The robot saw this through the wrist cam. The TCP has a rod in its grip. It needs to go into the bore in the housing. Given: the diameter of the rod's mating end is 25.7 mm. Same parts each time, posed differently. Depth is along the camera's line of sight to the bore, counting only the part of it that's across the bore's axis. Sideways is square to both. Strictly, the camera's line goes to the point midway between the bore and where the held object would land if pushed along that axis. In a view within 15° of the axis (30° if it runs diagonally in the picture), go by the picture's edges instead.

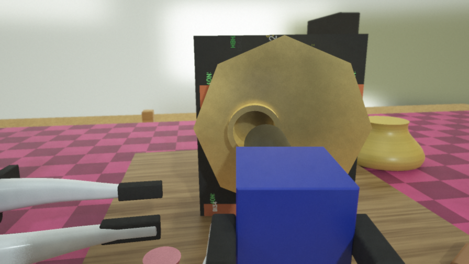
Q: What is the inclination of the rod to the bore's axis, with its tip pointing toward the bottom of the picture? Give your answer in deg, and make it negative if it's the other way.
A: -1
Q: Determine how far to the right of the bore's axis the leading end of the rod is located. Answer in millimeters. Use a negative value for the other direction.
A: +6
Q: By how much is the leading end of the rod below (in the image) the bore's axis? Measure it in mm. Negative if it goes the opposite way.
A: +2
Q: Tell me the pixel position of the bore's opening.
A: (254, 132)
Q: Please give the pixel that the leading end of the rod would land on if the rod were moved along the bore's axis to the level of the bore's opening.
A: (263, 134)
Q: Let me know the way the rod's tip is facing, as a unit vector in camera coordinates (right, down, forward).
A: [0.00, -0.26, 0.97]

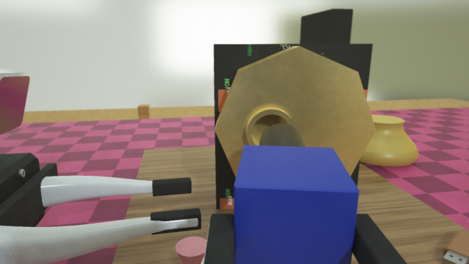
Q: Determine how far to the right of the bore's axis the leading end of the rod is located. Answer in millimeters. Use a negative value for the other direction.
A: +3
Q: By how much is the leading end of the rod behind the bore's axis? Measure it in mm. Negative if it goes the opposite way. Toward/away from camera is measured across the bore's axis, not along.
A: -6
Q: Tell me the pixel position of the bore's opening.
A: (271, 133)
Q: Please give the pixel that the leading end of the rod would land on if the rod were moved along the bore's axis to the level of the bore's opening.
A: (272, 125)
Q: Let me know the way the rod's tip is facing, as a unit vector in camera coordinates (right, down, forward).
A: [0.10, -0.27, 0.96]

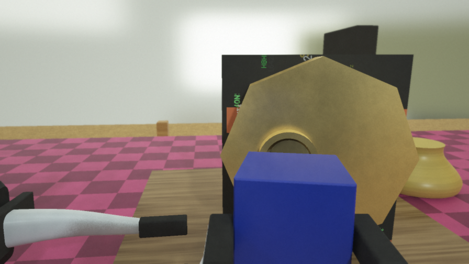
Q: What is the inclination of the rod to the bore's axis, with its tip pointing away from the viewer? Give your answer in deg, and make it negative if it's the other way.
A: +5
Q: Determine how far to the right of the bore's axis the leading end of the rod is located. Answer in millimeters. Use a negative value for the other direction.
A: +1
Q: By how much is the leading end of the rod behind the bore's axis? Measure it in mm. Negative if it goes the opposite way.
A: -1
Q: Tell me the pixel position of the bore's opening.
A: (288, 161)
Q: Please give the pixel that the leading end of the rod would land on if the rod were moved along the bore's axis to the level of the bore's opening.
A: (288, 159)
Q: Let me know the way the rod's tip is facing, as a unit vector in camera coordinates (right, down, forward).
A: [0.15, -0.15, 0.98]

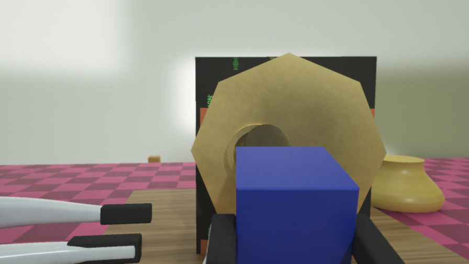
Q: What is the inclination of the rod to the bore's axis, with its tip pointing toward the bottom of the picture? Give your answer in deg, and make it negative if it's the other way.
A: -10
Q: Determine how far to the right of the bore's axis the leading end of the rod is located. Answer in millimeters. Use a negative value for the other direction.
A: +5
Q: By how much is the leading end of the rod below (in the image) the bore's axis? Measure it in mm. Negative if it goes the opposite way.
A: -6
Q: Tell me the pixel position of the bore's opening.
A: (256, 154)
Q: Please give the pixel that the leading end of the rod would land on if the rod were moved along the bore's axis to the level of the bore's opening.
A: (265, 144)
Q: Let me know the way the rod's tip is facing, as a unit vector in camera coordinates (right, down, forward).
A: [0.00, -0.26, 0.97]

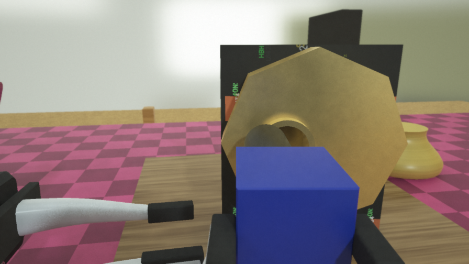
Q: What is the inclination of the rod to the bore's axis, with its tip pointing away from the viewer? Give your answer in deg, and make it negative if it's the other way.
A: 0
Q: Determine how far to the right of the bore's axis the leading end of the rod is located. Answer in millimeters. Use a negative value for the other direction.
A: -12
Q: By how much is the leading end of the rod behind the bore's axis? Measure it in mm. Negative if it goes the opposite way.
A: -11
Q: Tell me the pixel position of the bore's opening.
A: (286, 148)
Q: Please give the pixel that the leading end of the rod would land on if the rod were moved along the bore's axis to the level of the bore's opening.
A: (264, 138)
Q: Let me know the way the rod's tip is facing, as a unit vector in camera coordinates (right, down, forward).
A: [0.00, -0.26, 0.97]

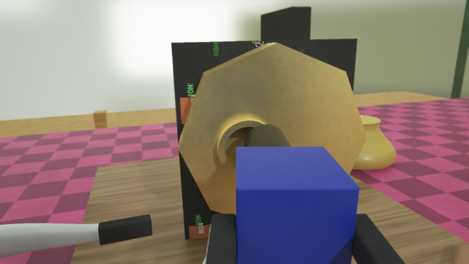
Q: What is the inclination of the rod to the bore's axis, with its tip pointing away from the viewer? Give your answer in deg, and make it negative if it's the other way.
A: +4
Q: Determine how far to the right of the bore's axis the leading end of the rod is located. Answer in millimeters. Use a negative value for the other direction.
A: +10
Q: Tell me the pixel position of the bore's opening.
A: (248, 149)
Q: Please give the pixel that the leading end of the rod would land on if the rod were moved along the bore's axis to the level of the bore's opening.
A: (263, 142)
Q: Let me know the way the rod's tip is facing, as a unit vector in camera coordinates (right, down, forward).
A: [0.00, -0.26, 0.97]

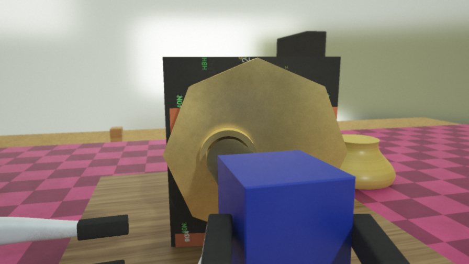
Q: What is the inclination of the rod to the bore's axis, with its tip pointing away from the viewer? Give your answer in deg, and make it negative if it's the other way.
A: +1
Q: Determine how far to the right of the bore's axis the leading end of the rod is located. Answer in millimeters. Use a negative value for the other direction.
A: 0
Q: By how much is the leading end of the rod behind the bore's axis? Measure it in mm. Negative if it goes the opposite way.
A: -3
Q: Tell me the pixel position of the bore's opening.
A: (228, 158)
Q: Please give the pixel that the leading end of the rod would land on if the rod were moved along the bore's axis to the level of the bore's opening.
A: (227, 154)
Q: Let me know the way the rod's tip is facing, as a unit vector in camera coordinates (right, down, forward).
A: [-0.25, -0.16, 0.96]
